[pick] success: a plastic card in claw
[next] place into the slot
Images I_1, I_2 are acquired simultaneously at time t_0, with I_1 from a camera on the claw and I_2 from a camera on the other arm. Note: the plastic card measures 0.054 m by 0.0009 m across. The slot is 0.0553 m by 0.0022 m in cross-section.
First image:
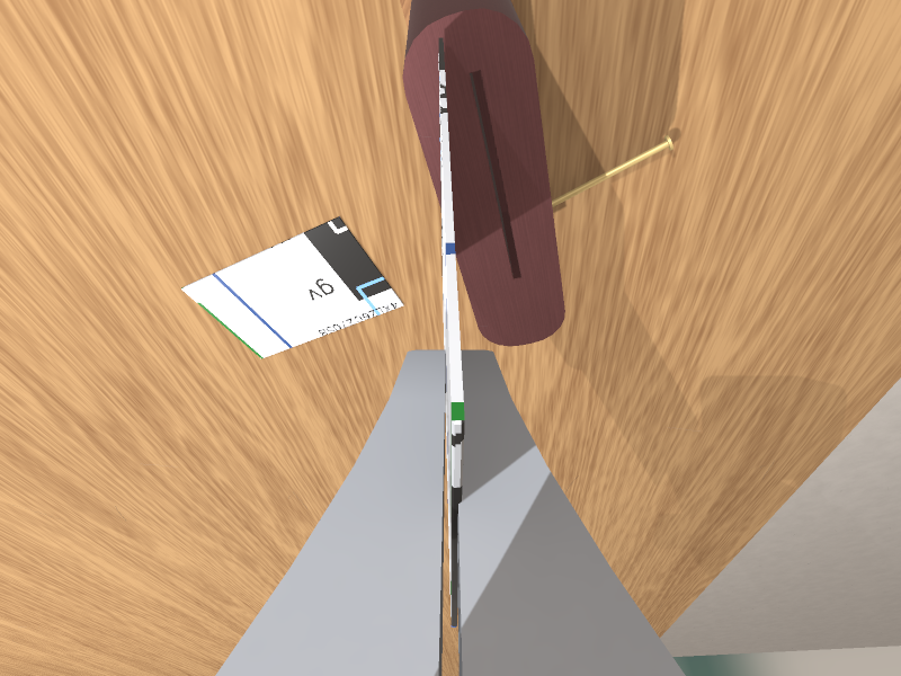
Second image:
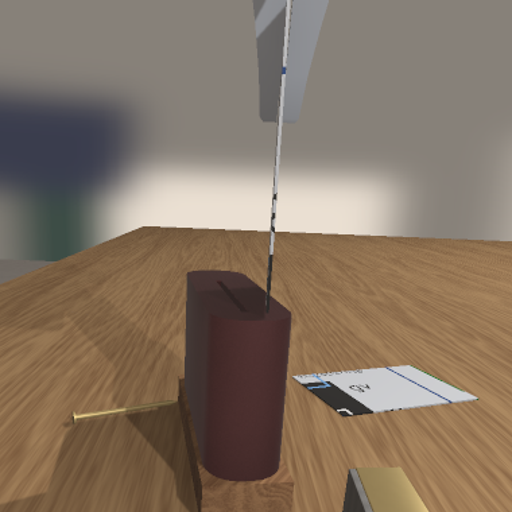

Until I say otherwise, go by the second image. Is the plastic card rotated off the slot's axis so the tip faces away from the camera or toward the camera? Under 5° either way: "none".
none
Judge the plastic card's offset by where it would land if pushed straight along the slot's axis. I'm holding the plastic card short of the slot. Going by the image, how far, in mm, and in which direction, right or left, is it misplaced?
13.5 mm, right
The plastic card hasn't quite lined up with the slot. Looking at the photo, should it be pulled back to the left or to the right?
It should be pulled back to the left.
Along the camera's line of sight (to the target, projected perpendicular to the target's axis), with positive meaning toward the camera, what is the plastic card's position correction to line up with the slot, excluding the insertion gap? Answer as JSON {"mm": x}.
{"mm": -6.8}
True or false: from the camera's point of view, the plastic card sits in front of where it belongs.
True
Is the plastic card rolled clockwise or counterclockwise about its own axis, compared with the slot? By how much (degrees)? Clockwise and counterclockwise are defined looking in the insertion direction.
Clockwise, 15°
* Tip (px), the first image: (442, 171)
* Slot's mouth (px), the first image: (499, 192)
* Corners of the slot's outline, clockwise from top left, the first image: (469, 75), (480, 72), (521, 277), (513, 278)
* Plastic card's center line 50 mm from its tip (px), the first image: (447, 326)
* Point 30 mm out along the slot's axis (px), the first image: (514, 270)
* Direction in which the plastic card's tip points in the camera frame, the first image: [-0.03, -0.73, 0.69]
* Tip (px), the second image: (267, 295)
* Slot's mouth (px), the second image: (230, 294)
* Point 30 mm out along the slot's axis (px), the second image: (234, 210)
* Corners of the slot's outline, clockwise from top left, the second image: (216, 280), (221, 280), (248, 311), (242, 311)
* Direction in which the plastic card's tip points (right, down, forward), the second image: [-0.04, 0.97, 0.26]
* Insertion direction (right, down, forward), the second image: [-0.04, 0.96, 0.26]
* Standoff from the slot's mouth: 1.4 mm
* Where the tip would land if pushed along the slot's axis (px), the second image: (267, 299)
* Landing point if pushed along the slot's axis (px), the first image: (442, 168)
